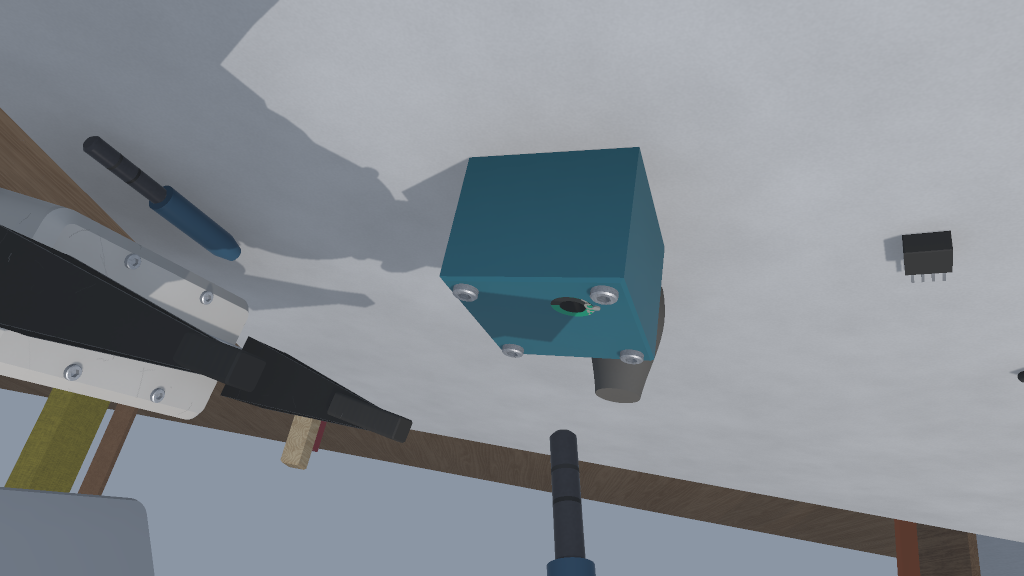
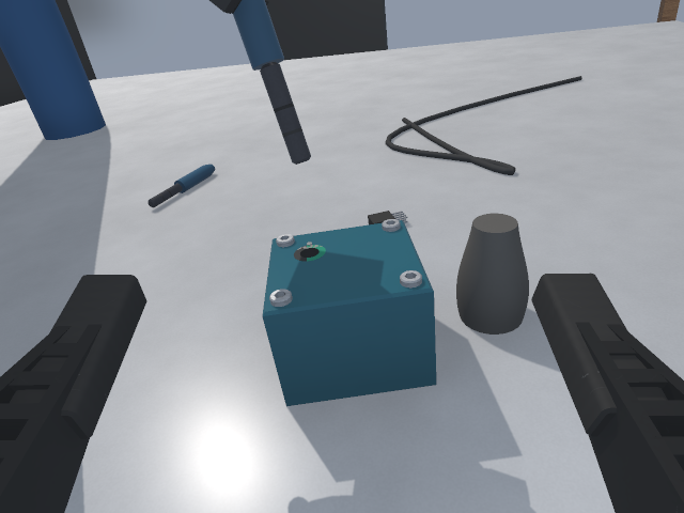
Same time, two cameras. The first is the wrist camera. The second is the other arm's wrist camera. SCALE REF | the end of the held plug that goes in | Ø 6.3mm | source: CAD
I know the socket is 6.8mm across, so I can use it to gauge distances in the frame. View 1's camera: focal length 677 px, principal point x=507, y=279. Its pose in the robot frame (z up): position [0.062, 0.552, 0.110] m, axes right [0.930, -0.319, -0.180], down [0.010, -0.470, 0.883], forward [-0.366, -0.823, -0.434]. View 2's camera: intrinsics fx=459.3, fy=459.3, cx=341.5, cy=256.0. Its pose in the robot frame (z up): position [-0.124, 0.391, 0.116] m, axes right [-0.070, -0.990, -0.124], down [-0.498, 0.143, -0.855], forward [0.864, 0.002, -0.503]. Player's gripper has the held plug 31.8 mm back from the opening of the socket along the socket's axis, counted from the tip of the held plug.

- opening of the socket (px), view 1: x=572, y=306
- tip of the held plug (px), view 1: x=562, y=433
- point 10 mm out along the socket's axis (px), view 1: x=566, y=343
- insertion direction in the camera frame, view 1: [0.18, -0.88, 0.43]
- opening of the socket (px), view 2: x=309, y=252
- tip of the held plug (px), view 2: x=302, y=162
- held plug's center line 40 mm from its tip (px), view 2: x=256, y=29
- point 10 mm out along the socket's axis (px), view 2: x=304, y=227
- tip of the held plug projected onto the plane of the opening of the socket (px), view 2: x=317, y=249
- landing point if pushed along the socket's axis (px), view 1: x=580, y=311
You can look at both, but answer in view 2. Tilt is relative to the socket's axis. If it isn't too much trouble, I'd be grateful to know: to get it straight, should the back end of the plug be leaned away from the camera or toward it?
Toward
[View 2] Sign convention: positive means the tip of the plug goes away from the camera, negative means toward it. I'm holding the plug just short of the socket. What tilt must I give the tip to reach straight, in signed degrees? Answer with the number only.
15
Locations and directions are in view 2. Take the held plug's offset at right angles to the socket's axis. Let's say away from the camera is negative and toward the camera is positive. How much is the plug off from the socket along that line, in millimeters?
-1.3 mm
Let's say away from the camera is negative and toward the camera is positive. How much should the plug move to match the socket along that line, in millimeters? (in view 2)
+1.3 mm
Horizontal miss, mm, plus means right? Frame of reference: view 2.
3.0 mm
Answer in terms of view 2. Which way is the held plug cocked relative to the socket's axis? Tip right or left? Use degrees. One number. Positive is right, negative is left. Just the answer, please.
9
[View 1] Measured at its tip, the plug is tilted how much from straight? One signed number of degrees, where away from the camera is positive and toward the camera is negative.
+14°
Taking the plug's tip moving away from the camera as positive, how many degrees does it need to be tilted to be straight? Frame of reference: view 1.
-14°
